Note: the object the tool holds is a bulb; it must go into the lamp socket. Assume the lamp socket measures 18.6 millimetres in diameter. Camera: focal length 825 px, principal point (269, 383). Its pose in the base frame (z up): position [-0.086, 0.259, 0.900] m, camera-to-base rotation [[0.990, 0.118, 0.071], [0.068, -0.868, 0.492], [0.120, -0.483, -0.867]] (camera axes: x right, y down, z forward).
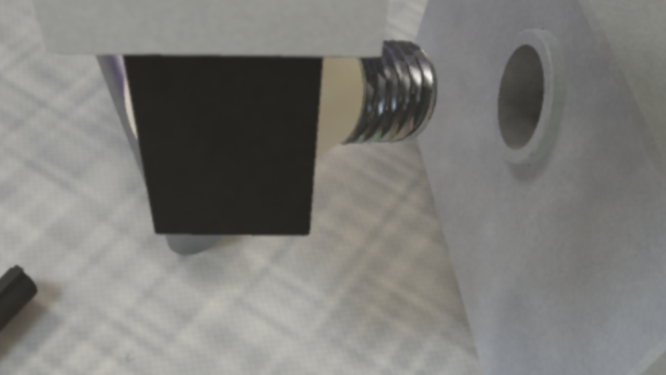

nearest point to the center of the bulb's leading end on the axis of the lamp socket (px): (396, 97)
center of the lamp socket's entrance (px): (519, 98)
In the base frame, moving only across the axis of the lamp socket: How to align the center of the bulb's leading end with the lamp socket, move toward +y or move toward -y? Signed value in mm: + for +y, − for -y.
3.1
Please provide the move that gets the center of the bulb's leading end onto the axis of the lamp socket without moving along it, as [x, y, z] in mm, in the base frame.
[-0.6, 3.1, -4.0]
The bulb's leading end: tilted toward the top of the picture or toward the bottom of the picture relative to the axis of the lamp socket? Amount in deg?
0°
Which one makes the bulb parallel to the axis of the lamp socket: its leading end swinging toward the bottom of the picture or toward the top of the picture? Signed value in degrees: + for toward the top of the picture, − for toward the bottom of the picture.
0
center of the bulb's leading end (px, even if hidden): (405, 92)
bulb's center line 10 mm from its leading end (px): (361, 92)
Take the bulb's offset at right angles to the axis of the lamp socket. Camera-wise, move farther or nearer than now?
Farther
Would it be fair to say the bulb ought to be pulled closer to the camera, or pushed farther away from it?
pushed
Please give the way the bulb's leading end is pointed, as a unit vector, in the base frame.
[0.83, 0.48, -0.27]
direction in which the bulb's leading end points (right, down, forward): [0.82, -0.19, 0.53]
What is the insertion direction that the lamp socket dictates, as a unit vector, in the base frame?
[0.98, 0.19, 0.00]
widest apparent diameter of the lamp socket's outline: 106 px
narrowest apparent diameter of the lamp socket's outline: 45 px
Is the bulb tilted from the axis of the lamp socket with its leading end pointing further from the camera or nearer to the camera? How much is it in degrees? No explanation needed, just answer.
25° further
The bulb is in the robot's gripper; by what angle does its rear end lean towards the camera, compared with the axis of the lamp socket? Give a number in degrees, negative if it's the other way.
25
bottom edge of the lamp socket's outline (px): (514, 150)
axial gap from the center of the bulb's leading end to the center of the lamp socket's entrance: 23.9 mm
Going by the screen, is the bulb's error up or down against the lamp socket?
The error is up on the screen.
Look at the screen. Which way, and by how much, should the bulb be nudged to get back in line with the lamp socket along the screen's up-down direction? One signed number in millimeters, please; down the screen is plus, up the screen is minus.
+0.9 mm
